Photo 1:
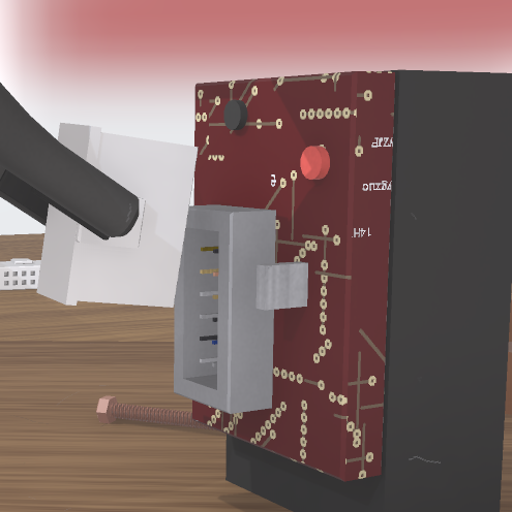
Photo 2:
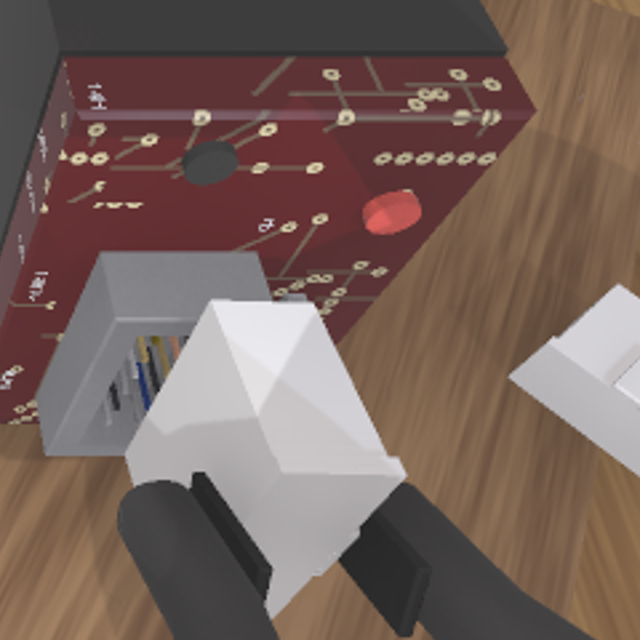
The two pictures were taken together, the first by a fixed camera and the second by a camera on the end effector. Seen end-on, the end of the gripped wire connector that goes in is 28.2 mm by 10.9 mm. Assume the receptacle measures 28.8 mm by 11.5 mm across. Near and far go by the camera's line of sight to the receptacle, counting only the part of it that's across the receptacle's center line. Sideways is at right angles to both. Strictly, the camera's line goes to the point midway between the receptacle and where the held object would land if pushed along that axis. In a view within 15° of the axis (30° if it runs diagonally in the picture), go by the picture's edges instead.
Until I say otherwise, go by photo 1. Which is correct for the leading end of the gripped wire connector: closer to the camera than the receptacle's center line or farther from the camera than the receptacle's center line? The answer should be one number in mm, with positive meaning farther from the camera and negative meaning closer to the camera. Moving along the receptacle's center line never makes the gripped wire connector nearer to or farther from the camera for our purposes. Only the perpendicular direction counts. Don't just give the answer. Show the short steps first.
Photo 1: leading end at [170, 224], receptacle at [200, 307]
Photo 2: leading end at [210, 382], receptacle at [149, 396]
Let g be the gap along the axis, d the offset away from photo 1's camera, and s the offset downward in photo 1
s ≈ -15.4 mm
In photo 1 it looks 4.0 mm out along the axis: 0.84 g + 0.54 d + 0.02 s = 4.0
In photo 2 it looks 6.7 mm across the axis (right is positive): -0.97 d - 0.26 s = 6.7
Solving: g = 6.9 mm, d = -2.8 mm
So: -2.8
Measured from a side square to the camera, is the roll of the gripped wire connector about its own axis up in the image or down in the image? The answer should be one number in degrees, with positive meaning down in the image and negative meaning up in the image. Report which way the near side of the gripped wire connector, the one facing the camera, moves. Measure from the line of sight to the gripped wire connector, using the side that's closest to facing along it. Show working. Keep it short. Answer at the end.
Across its leading end, its midline runs from [158, 301] to [182, 145]
Square to the camera, that would run from [161, 302] to [179, 145]
So it's rolled about 4° down in the image
So: 4
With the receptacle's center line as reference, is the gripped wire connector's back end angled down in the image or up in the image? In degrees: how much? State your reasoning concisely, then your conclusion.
Leading end at [170, 224]
10 mm back along its center line: [121, 218]
If it were straight, that would be at [121, 226]
The difference has a component of 7.6 px up in the image
At about 5.76 px/mm, that's 7.6 / 5.76 = 1.3 mm
Its back end leans asin(1.3 / 10) = 7° that way, so its leading end points down in the image
So: 7° up
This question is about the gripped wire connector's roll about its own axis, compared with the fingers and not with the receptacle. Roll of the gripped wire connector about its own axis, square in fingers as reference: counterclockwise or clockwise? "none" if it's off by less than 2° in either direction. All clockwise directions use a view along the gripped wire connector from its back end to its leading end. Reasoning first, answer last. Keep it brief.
Across its leading end, its midline runs from [158, 301] to [182, 145]
Square in the fingers, that would run from [160, 302] to [179, 145]
So it's rolled about 3° clockwise
So: Clockwise
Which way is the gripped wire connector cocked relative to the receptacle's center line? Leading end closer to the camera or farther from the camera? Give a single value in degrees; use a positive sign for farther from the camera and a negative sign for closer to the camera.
2
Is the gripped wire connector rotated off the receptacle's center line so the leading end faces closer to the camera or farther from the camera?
Farther
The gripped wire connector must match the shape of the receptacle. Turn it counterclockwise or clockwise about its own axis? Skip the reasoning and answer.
Counterclockwise
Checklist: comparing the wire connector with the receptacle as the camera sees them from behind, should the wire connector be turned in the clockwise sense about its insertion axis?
No
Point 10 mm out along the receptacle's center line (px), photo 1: [153, 311]
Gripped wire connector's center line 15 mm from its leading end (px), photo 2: [253, 498]
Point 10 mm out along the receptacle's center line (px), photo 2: [166, 467]
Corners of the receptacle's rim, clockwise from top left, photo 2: [137, 336], [235, 336], [159, 446], [77, 446]
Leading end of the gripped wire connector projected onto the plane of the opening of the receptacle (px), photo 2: [195, 330]
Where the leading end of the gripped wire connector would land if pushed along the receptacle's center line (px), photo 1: [203, 222]
